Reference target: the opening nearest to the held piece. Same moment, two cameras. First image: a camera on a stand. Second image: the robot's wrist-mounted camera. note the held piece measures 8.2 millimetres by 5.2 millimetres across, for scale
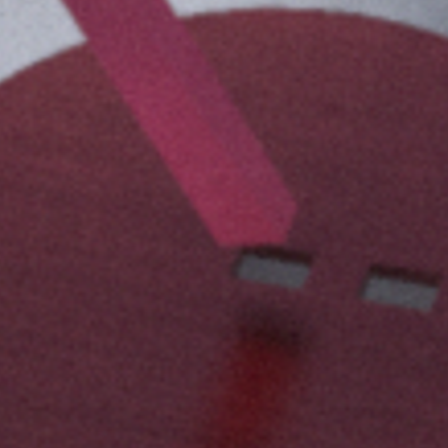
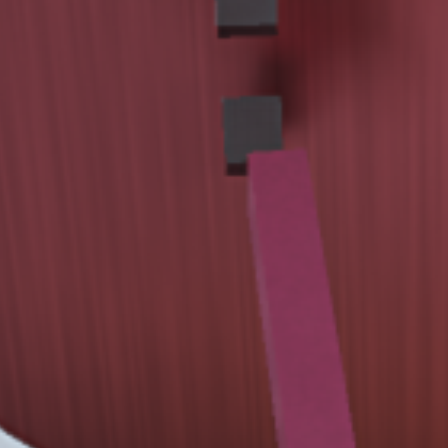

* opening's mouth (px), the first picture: [272, 264]
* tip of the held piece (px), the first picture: [258, 225]
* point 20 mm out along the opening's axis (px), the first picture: [253, 135]
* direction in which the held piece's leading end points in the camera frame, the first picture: [0.37, 0.54, 0.75]
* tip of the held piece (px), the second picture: [276, 181]
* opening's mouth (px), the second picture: [252, 136]
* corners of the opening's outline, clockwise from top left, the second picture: [221, 97], [280, 95], [284, 173], [226, 176]
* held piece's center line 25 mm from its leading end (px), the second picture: [311, 416]
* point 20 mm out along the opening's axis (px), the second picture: [250, 254]
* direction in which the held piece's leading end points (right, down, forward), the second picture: [-0.12, -0.68, 0.72]
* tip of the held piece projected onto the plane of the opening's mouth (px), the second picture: [276, 134]
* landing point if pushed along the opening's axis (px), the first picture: [266, 279]
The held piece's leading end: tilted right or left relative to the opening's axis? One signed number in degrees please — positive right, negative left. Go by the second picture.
-7
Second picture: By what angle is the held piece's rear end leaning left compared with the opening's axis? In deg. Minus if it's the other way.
-7
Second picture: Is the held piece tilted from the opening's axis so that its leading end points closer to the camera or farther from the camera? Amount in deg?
closer, 17°
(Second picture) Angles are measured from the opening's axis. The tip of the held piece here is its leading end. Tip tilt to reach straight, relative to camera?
17° away from the camera.
